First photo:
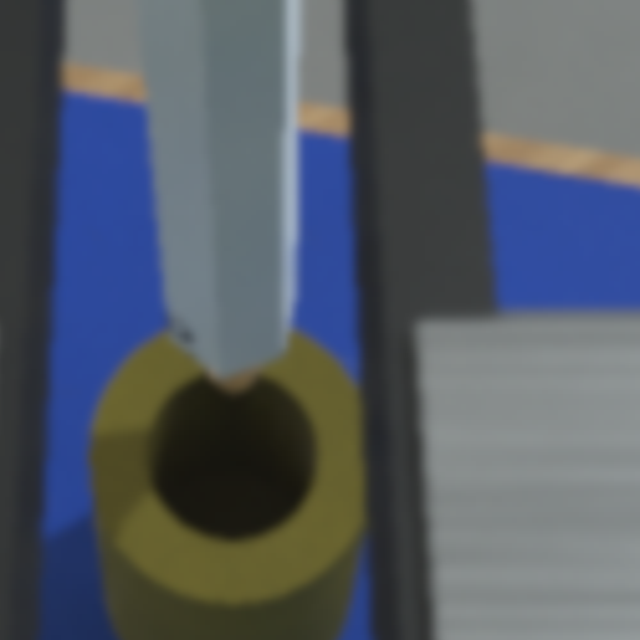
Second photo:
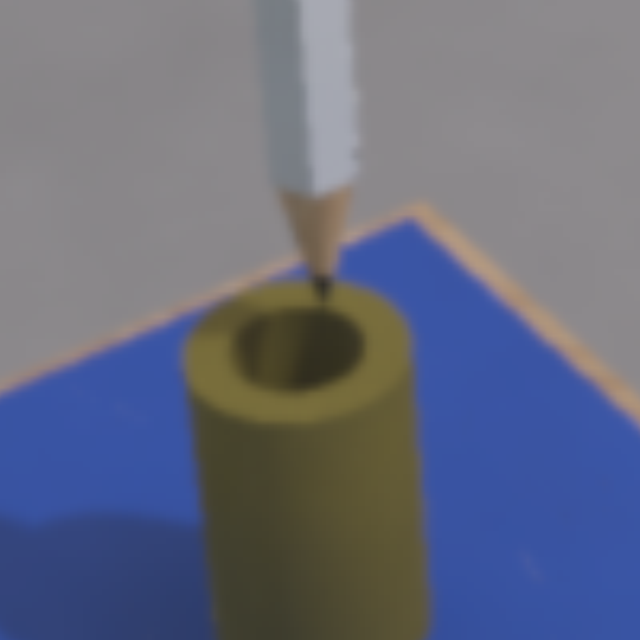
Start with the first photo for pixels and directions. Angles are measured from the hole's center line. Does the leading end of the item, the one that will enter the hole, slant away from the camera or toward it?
toward
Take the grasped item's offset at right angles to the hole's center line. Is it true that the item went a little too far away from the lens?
Yes
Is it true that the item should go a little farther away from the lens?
No
